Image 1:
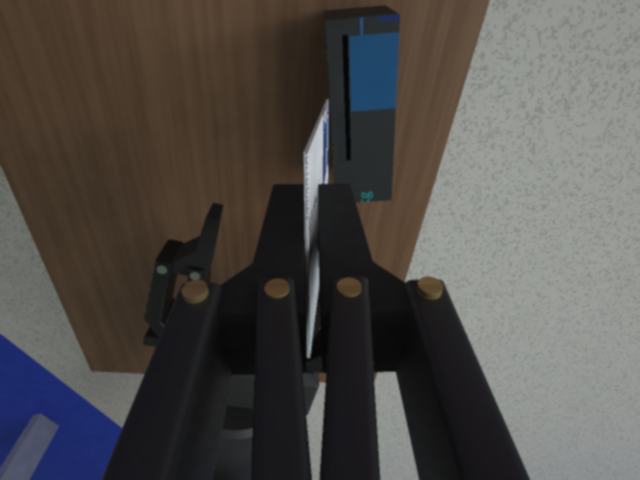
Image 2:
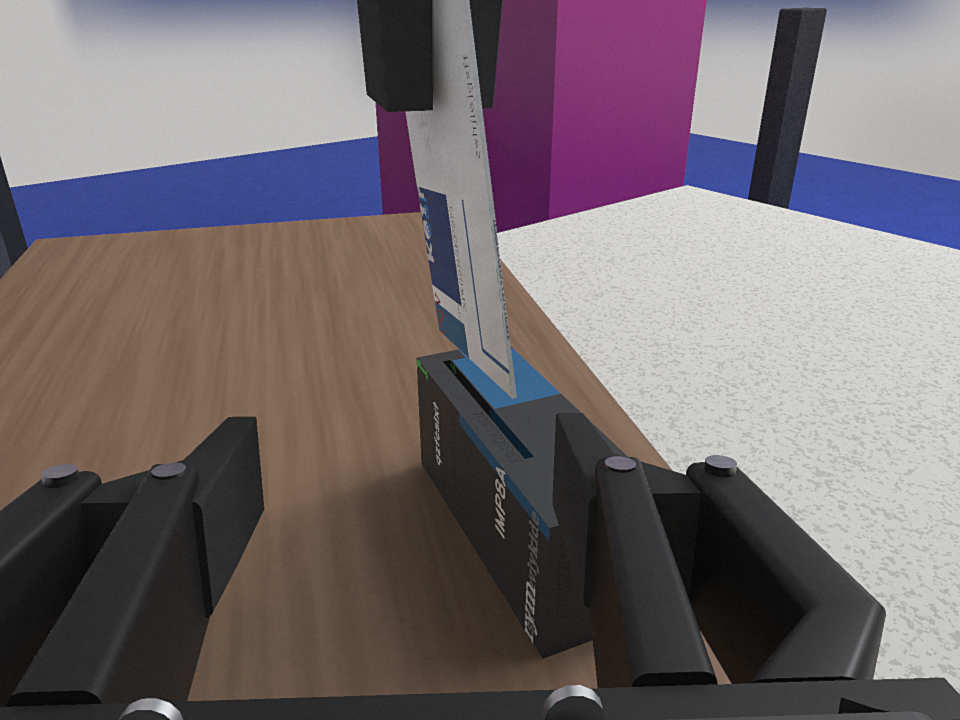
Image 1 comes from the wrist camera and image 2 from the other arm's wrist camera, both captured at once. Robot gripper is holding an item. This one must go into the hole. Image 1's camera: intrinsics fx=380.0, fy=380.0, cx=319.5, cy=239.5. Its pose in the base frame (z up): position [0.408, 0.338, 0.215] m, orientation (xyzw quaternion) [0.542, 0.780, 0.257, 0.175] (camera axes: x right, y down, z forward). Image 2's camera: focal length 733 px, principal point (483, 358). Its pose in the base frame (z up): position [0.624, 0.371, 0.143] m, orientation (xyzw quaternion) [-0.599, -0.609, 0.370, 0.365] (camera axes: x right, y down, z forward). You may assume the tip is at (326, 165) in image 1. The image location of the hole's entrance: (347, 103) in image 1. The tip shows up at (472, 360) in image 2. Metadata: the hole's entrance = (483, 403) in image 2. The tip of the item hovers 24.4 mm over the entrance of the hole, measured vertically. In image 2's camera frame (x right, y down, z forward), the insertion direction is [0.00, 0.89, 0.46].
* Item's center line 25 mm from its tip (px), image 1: (323, 184)
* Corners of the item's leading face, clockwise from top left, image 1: (326, 103), (329, 103), (327, 220), (325, 220)
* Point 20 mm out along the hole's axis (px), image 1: (350, 118)
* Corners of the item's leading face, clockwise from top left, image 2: (440, 332), (444, 331), (514, 396), (510, 397)
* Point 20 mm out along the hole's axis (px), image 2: (483, 337)
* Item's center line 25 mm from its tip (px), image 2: (457, 254)
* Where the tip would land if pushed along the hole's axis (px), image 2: (473, 447)
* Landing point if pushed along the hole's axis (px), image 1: (325, 143)

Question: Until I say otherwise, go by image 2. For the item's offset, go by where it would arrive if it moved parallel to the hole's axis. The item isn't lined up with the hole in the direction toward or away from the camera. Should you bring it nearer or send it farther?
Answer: Farther

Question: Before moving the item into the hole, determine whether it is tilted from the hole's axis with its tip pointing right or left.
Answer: Right

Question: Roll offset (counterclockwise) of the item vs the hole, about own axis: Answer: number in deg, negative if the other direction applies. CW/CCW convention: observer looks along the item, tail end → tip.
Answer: -4

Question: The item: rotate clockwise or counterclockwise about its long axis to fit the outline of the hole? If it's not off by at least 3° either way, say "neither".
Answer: Counterclockwise

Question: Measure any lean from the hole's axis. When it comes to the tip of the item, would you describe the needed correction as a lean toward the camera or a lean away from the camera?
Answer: Away

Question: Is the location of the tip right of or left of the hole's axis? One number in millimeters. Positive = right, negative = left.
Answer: -2.7

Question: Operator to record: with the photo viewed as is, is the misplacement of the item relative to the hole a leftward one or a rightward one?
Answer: Leftward
